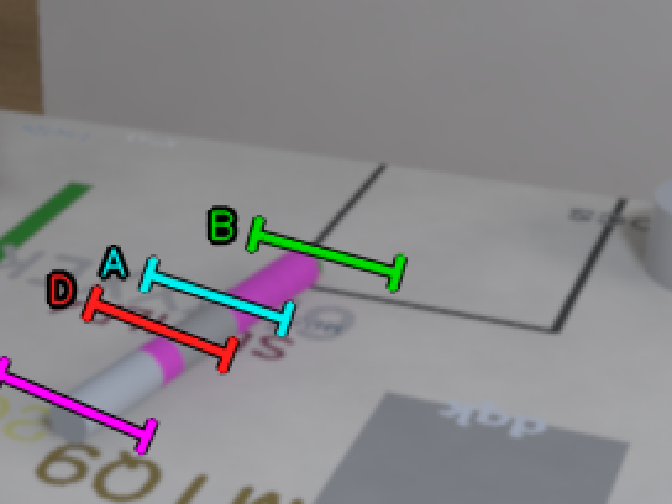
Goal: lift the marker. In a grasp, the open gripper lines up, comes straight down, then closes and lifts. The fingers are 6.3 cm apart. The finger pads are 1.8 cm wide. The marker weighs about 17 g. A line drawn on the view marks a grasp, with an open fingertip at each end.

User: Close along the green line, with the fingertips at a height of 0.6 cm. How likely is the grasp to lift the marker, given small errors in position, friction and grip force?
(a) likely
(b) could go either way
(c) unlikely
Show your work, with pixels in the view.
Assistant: Open fingertips: (255, 234) and (396, 273)
Way in: clear.
Between the pads: nothing. They close 0.8 cm to the side of it.
Answer: c
